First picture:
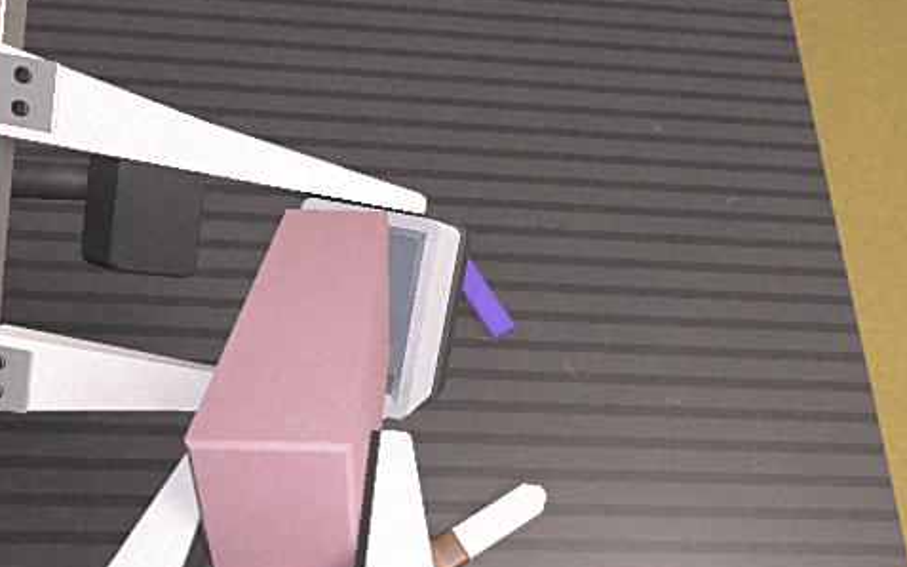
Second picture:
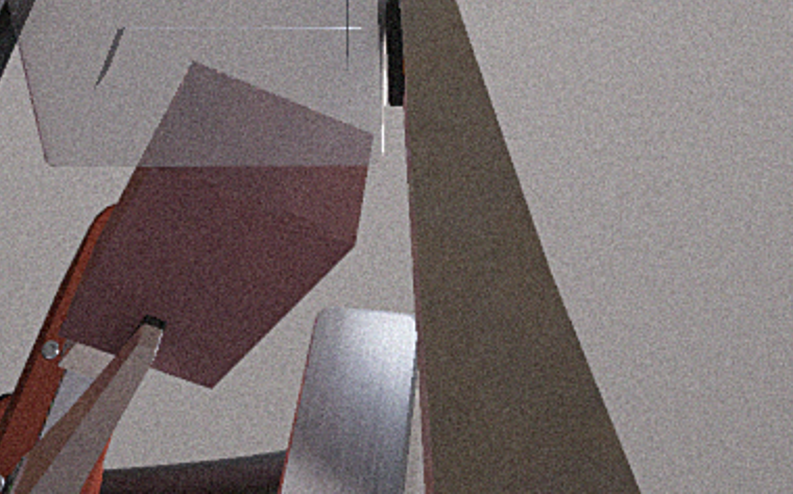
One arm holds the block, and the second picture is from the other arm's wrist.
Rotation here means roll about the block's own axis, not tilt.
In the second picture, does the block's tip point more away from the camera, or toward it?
toward
